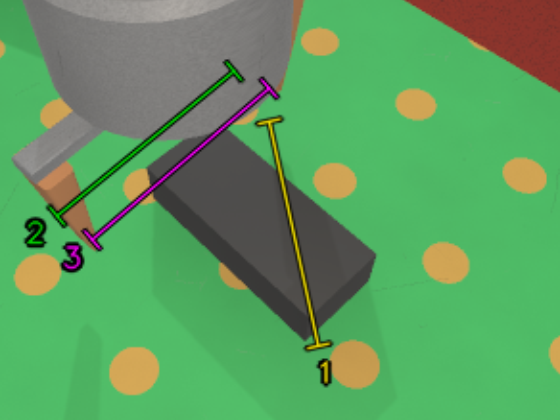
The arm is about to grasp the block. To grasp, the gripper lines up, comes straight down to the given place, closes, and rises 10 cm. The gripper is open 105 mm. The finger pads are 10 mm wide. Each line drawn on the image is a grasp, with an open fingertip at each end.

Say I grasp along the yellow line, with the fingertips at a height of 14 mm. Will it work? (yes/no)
yes
